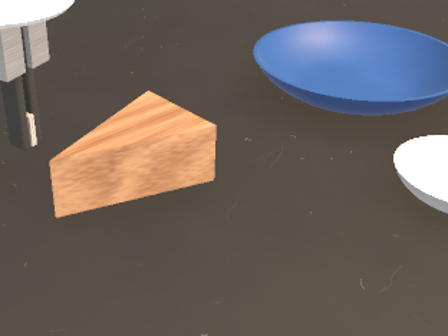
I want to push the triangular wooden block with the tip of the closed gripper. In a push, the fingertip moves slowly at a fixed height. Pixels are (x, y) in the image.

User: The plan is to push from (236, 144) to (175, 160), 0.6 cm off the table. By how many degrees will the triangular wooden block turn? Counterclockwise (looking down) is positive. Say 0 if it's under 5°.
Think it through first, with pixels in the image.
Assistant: In the image, it goes mostly left.
The center of mass is at (141, 151). Projected to the push's height, it's at (141, 169).
The push's line passes through the center of mass.
Pushing left, through the center of mass, slides it with almost no turn.
Answer: 0
